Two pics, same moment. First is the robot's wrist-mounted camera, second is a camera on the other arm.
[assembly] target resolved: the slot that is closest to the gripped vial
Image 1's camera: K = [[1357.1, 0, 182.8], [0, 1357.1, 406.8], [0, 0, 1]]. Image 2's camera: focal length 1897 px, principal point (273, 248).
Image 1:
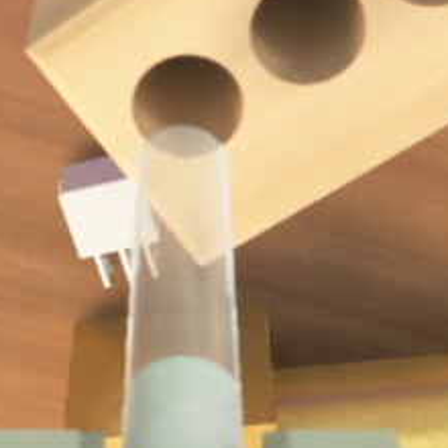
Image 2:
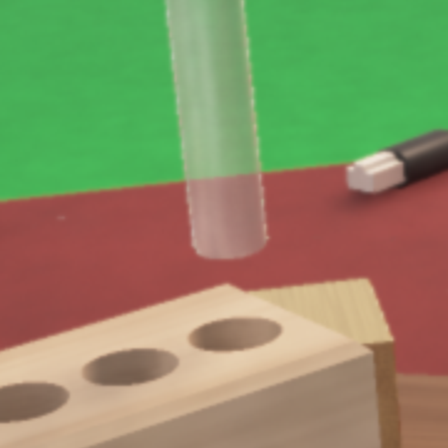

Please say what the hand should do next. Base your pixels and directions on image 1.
It's lined up and straight, so push it straight in.
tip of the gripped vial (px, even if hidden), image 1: (182, 162)
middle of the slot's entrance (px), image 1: (187, 107)
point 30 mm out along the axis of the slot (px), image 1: (188, 229)
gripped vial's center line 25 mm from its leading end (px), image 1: (182, 276)
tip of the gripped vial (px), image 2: (230, 248)
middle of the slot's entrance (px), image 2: (234, 333)
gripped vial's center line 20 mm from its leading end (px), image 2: (217, 120)
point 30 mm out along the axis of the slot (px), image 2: (215, 145)
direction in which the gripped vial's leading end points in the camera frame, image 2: [0.09, 0.95, 0.31]
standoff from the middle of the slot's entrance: 1.36 cm
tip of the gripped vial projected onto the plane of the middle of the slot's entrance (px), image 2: (239, 332)
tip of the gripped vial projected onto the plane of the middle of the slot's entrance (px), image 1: (182, 111)
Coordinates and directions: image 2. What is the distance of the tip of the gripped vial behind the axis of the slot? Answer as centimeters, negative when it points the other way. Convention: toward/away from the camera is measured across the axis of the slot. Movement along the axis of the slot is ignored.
0.06
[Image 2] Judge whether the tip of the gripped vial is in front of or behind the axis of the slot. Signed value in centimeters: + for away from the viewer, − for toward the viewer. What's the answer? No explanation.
0.06
